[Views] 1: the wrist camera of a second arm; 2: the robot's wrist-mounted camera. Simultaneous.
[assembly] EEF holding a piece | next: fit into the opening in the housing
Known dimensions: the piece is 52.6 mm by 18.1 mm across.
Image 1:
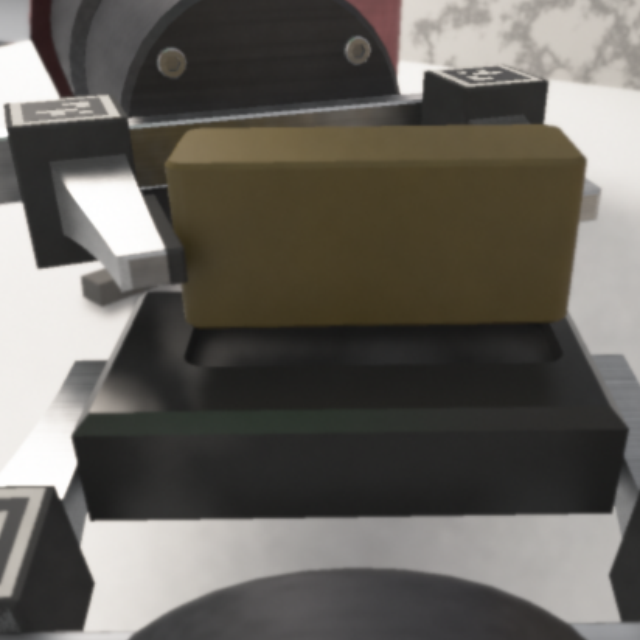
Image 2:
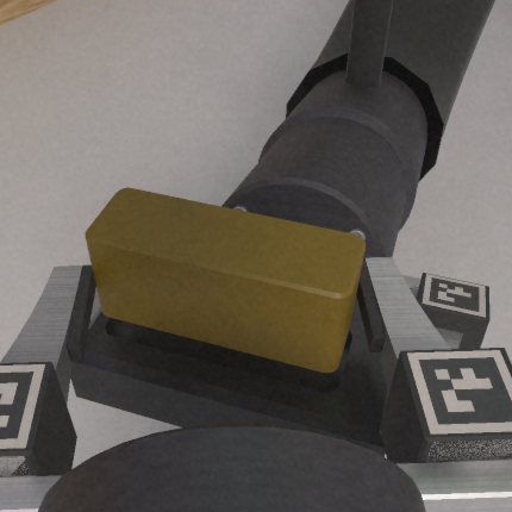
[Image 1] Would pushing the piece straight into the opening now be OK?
Yes. It's lined up and straight, so slide it straight in.
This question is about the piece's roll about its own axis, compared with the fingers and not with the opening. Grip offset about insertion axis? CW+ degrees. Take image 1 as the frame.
+20°
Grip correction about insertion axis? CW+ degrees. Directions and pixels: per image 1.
-20°
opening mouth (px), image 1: (372, 332)
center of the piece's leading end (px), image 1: (375, 299)
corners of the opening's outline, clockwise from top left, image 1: (200, 306), (540, 302), (567, 362), (180, 366)
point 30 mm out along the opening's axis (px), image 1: (373, 126)
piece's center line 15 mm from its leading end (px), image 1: (375, 198)
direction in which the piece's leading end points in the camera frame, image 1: [0.01, 0.85, 0.52]
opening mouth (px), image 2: (227, 330)
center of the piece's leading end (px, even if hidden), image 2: (225, 315)
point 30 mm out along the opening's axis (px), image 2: (225, 226)
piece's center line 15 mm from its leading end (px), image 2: (224, 264)
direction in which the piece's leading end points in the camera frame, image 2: [0.00, 0.71, 0.71]
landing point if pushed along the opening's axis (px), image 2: (226, 331)
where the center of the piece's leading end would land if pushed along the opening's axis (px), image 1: (375, 331)
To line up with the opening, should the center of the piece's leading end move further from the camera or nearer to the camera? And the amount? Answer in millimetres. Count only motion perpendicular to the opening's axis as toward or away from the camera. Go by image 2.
0.1 mm further
